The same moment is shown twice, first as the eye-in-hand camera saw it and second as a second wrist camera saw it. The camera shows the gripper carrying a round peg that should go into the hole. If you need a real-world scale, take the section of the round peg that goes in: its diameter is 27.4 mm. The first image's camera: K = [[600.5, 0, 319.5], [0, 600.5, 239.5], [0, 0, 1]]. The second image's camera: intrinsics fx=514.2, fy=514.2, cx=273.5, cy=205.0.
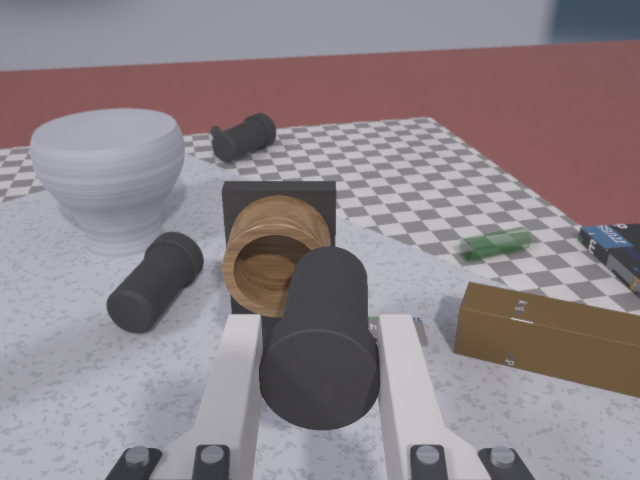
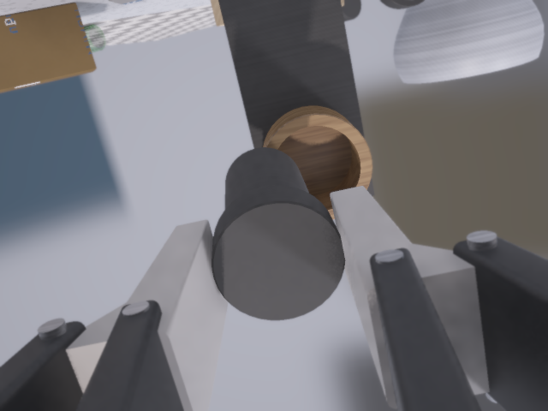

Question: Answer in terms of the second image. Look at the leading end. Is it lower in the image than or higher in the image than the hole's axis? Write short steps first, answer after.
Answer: Leading end at [263, 182], hole at [316, 169]
Gap along the axis ≈ 2.9 mm
Pushed straight in, it lands at [263, 180]
Its miss has a component of 10.9 px down in the image
Scale that way ≈ 2.67 px/mm
Offset = 10.9 / 2.67 = 4.1 mm
So: lower
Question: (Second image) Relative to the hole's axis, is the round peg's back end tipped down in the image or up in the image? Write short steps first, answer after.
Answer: Leading end at [263, 182]
50 mm back along its center line: [275, 242]
If it were straight, that would be at [259, 230]
The difference has a component of 12.0 px down in the image
At about 3.49 px/mm, that's 12.0 / 3.49 = 3.4 mm
Its back end leans asin(3.4 / 50) = 4° that way, so its leading end points up in the image
So: down
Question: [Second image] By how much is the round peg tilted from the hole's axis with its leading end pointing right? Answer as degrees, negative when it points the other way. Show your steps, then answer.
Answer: Leading end at [263, 182]
50 mm back along its center line: [275, 242]
If it were straight, that would be at [259, 230]
The difference has a component of 15.4 px right
At about 3.73 px/mm, that's 15.4 / 3.73 = 4.1 mm
Its back end leans asin(4.1 / 50) = 5° that way, so its leading end points left
So: -5
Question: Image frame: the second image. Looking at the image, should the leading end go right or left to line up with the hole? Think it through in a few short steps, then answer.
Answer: Leading end at [263, 182], hole at [316, 169]
Gap along the axis ≈ 2.9 mm
Pushed straight in, it lands at [263, 180]
Its miss has a component of 53.0 px left
Scale that way ≈ 2.75 px/mm
Offset = 53.0 / 2.75 = 19.3 mm
So: right
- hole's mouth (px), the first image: [276, 273]
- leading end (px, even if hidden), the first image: [330, 278]
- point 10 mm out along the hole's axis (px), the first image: [274, 287]
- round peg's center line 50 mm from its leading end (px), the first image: [321, 356]
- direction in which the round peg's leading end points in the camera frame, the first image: [0.07, -0.39, 0.92]
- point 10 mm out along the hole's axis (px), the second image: [318, 176]
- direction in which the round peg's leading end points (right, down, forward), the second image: [-0.08, -0.36, 0.93]
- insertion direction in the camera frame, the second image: [0.00, -0.30, 0.95]
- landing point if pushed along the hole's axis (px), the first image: [330, 273]
